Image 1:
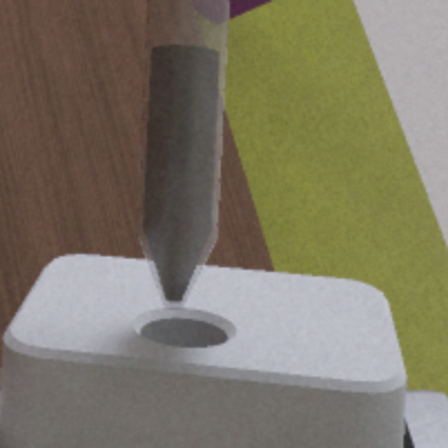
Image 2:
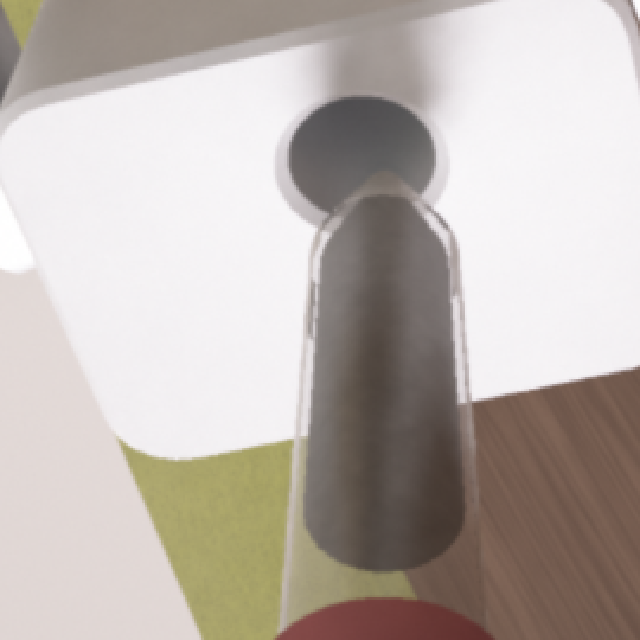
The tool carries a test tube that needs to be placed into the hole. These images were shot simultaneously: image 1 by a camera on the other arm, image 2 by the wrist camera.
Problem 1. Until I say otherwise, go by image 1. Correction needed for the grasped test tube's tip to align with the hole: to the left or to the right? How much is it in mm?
right, 1.4 mm
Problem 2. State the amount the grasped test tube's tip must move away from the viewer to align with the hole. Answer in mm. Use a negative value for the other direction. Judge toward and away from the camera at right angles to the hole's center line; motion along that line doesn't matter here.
-0.5
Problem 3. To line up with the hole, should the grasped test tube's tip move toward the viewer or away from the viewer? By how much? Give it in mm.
toward, 0.5 mm
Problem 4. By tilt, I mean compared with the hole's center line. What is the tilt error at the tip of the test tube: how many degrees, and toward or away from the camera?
2.5° away from the camera
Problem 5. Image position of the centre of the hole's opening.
(184, 326)
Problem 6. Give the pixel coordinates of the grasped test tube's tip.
(173, 305)
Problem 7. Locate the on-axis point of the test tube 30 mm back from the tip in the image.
(185, 44)
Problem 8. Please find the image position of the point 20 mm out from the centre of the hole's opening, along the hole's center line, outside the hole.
(192, 150)
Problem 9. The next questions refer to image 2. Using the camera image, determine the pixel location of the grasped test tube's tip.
(384, 185)
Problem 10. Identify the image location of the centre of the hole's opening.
(362, 166)
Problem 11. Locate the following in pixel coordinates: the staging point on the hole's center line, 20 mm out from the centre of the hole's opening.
(362, 371)
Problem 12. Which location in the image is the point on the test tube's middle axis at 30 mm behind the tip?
(384, 524)
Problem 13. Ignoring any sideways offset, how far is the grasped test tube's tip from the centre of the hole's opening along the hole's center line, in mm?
2.1 mm
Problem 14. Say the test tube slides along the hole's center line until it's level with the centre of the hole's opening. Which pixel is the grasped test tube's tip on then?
(384, 167)
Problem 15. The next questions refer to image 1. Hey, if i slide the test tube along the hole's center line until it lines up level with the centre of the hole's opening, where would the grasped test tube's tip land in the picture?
(172, 324)
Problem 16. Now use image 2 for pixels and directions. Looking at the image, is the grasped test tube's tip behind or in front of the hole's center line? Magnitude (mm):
behind, 0.1 mm
